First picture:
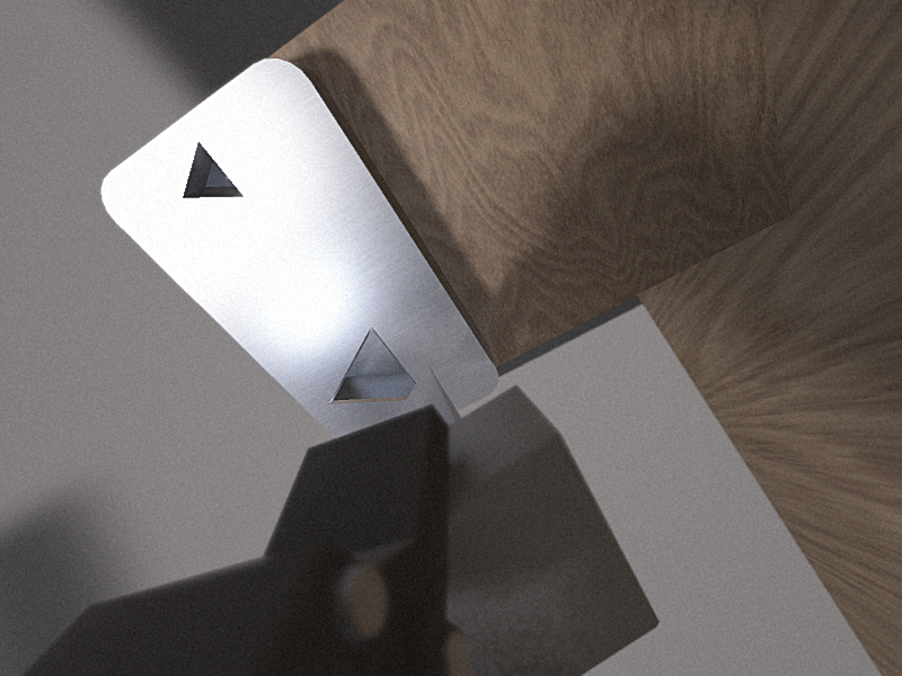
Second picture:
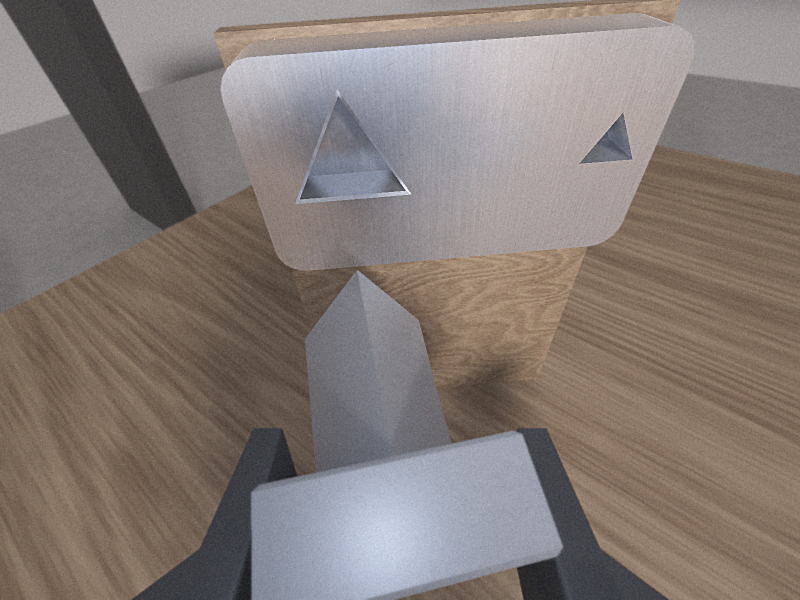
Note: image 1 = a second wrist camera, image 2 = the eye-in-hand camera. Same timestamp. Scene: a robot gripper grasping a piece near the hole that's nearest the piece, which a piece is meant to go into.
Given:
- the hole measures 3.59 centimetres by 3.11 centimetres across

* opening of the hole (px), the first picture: [376, 378]
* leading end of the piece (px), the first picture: [427, 428]
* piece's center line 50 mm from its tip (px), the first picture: [473, 565]
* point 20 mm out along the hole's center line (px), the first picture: [372, 412]
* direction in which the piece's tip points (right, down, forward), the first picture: [-0.22, -0.29, 0.93]
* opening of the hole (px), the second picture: [348, 167]
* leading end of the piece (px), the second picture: [361, 312]
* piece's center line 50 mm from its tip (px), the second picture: [397, 514]
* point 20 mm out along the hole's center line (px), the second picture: [347, 200]
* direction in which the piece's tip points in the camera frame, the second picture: [-0.20, -0.83, 0.52]
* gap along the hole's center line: 4.29 cm
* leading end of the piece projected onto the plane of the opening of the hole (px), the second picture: [360, 224]
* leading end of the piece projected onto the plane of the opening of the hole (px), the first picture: [423, 350]
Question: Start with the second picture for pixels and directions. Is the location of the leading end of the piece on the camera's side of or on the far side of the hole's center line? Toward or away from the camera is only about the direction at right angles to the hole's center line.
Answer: far side
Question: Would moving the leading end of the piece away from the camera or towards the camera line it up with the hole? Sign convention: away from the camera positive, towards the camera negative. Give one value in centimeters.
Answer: -2.12
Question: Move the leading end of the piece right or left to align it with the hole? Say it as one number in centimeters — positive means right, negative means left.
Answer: -0.40
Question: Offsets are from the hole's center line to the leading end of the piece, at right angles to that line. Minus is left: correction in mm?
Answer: -4.0 mm
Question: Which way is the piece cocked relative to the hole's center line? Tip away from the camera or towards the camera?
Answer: towards
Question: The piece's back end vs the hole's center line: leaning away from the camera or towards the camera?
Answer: away
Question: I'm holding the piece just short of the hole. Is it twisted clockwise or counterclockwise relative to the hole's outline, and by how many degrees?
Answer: Clockwise, 3 degrees.
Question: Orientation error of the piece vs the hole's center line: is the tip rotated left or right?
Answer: left
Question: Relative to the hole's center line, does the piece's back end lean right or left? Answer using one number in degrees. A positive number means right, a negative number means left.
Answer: 8
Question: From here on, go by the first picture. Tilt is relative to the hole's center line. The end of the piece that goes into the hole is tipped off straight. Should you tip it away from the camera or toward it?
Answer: toward
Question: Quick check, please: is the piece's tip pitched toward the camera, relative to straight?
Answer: No
